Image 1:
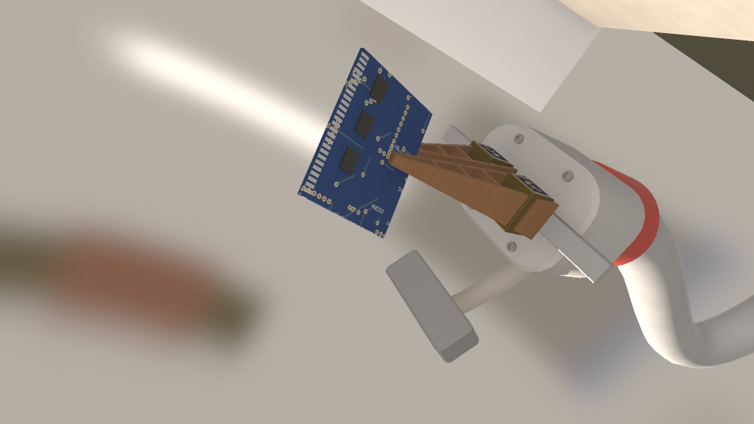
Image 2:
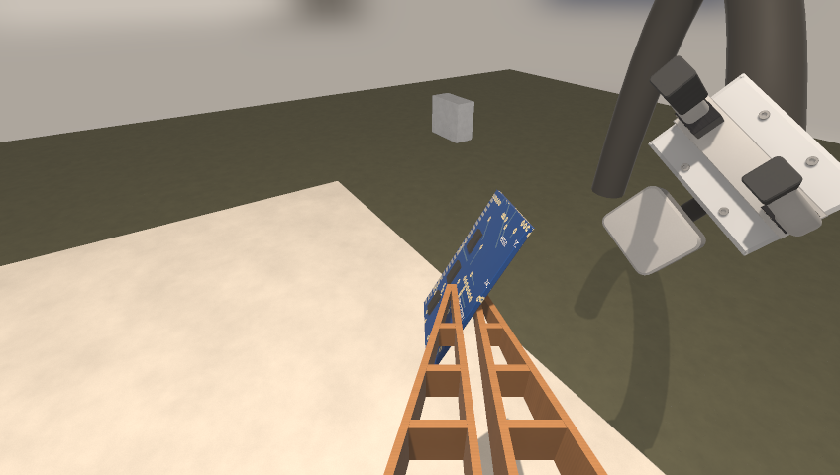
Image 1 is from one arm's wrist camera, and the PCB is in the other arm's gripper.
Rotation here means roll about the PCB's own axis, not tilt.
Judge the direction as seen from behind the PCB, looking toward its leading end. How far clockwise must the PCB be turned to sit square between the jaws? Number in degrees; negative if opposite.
-29.9
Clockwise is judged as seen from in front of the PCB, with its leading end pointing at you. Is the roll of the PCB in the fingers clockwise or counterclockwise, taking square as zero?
Counterclockwise
